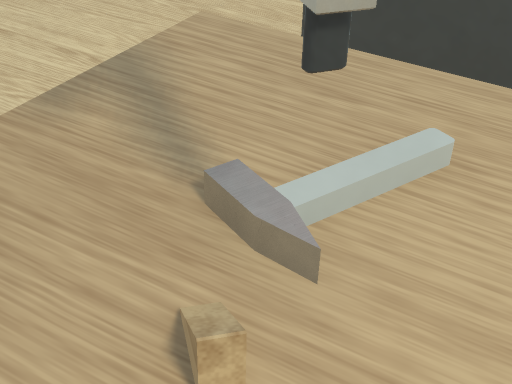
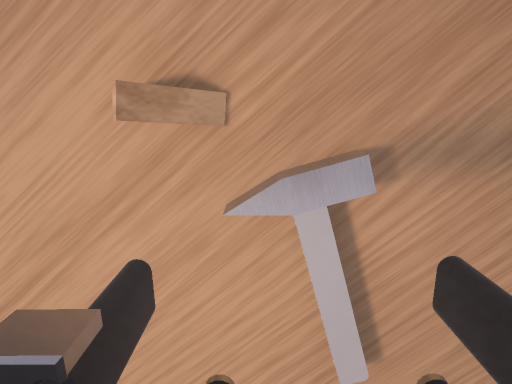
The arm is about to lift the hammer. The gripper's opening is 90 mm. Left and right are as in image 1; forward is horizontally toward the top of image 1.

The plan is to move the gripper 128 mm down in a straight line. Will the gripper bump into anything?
Yes.
